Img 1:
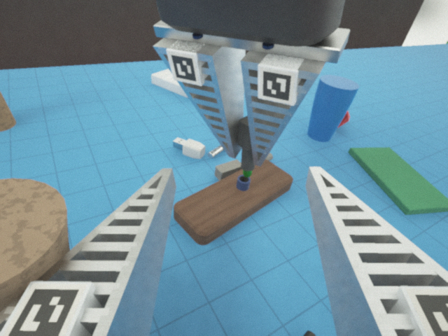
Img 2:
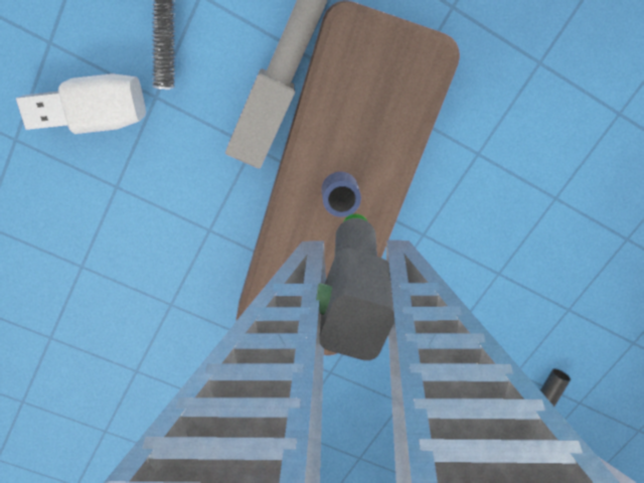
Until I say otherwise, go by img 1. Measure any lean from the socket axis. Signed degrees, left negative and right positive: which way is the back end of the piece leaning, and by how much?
-6.3°
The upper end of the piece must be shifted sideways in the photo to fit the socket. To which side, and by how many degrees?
Right, 6.3°
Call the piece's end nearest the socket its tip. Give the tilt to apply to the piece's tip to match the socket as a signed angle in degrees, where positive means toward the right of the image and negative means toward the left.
-6.3°
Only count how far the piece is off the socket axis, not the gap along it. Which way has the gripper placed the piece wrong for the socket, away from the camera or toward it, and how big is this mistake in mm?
Toward the camera, 4.2 mm.
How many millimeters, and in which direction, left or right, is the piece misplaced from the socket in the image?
1.6 mm, right
